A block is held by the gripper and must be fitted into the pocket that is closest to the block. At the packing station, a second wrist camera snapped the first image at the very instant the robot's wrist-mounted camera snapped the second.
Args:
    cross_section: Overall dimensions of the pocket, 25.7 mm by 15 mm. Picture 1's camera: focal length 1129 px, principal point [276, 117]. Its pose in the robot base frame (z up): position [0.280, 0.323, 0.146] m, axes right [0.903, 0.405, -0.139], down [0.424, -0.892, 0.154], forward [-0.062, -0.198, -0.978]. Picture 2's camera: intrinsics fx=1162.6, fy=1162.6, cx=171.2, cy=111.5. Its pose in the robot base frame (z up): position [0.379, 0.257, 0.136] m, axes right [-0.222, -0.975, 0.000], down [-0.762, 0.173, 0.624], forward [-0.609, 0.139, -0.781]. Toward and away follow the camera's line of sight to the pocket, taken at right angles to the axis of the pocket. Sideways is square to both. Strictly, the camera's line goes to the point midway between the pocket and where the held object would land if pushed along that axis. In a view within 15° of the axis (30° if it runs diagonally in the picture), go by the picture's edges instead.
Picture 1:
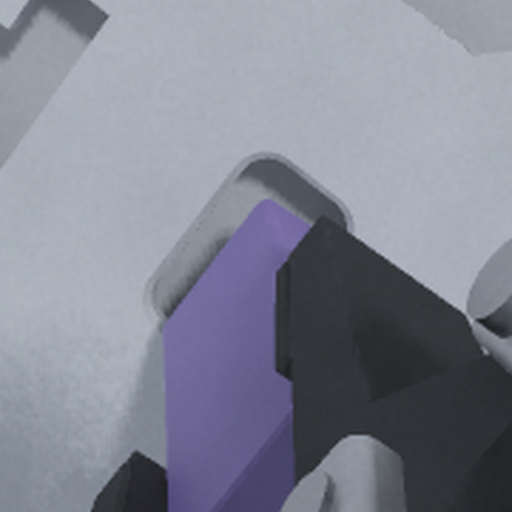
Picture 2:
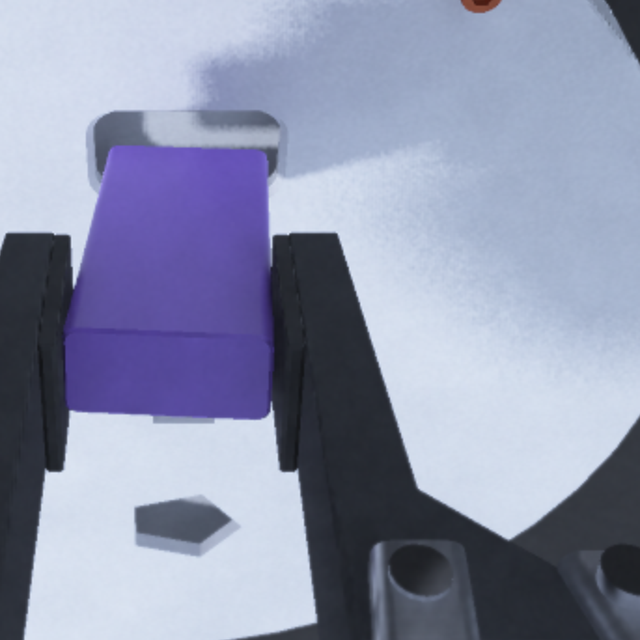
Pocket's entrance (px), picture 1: [246, 265]
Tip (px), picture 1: [245, 286]
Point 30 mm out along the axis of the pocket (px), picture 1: [194, 354]
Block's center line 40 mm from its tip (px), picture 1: [286, 484]
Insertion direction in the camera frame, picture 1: [0.14, -0.15, 0.98]
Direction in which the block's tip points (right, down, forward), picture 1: [-0.11, -0.26, 0.96]
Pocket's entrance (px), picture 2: [186, 157]
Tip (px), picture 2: [187, 181]
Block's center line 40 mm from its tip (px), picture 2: [168, 357]
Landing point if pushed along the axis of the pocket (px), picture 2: [187, 151]
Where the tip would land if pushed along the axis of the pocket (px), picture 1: [253, 271]
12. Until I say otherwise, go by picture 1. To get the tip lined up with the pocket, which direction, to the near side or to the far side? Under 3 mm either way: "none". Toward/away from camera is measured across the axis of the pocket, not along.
none
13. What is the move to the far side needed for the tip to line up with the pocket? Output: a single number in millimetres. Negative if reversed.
0
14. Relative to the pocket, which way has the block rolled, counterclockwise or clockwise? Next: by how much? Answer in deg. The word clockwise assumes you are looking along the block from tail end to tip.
0°
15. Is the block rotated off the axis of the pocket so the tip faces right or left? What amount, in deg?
Left, 16°
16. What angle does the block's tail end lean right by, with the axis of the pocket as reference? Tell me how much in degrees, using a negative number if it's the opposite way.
16
